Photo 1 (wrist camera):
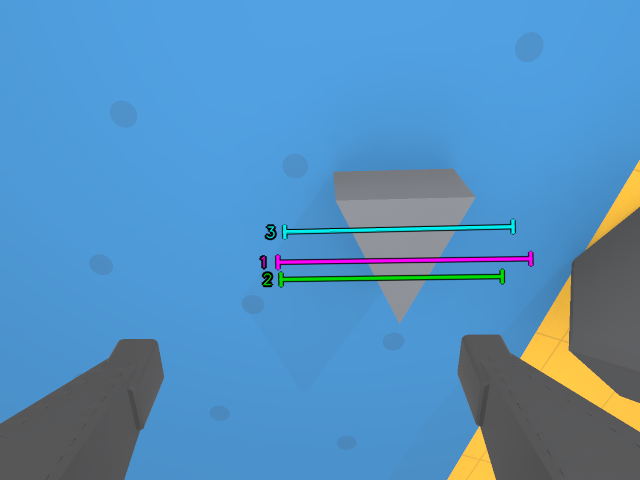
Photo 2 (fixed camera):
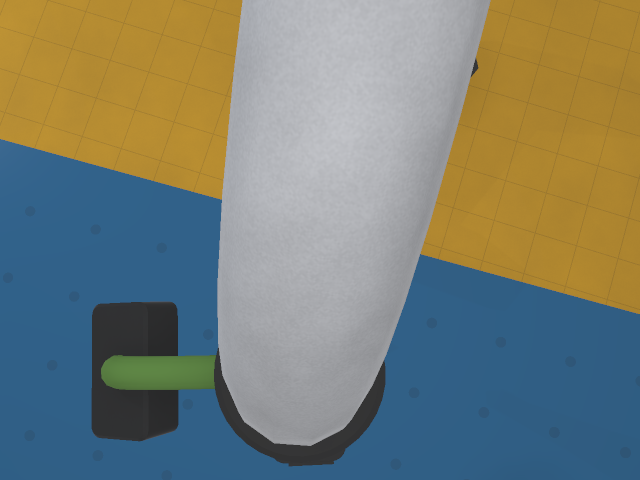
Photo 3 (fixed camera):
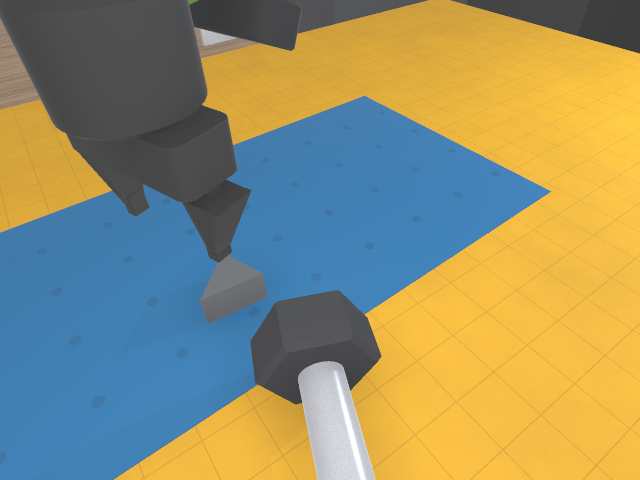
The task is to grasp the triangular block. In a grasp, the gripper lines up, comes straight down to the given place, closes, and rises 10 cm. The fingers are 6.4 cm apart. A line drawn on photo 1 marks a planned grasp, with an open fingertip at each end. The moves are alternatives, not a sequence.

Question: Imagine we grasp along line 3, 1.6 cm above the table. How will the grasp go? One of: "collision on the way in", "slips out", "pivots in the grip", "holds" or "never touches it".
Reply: holds

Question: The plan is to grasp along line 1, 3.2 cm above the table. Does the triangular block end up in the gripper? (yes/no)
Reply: no
